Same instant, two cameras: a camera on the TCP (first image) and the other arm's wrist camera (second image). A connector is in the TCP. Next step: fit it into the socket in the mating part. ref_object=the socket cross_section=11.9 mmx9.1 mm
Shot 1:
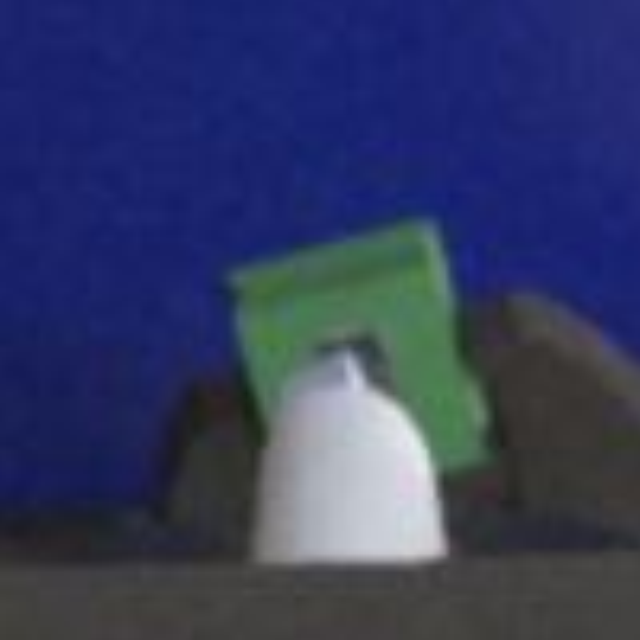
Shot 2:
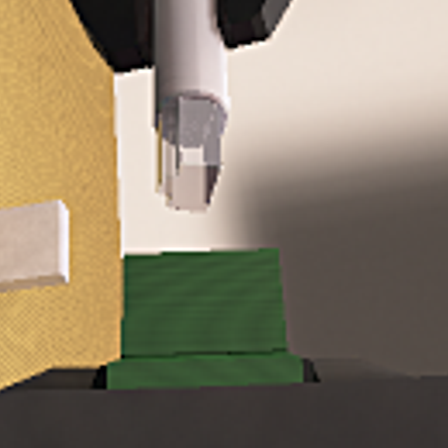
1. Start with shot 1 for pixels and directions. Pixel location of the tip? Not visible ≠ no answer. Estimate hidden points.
(346, 419)
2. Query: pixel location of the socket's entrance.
(361, 390)
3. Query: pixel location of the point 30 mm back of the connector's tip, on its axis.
(349, 525)
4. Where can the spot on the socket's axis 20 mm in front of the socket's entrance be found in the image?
(364, 441)
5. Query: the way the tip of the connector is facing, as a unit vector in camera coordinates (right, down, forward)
[0.06, -0.17, 0.98]
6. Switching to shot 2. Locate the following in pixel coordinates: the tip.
(193, 189)
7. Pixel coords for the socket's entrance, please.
(202, 296)
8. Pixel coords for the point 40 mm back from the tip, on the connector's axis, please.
(187, 27)
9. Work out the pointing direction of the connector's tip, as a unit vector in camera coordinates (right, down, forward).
[0.00, 0.77, -0.64]
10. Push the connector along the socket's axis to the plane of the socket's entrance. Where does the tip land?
(197, 309)
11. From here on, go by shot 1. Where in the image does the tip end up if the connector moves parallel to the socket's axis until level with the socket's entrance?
(345, 362)
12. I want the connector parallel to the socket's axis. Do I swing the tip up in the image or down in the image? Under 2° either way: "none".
none
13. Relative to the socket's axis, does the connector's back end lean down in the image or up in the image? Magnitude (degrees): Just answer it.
Down, 1°
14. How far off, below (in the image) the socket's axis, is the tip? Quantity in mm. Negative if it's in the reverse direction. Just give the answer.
-3
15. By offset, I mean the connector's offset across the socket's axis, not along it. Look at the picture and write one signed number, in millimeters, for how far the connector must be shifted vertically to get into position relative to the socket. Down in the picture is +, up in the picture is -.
+3 mm
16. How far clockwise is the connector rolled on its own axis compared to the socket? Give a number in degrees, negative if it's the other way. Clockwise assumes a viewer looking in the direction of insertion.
-13
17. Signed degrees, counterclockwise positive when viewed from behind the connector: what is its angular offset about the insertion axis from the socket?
+13
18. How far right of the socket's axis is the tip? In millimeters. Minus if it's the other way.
-2
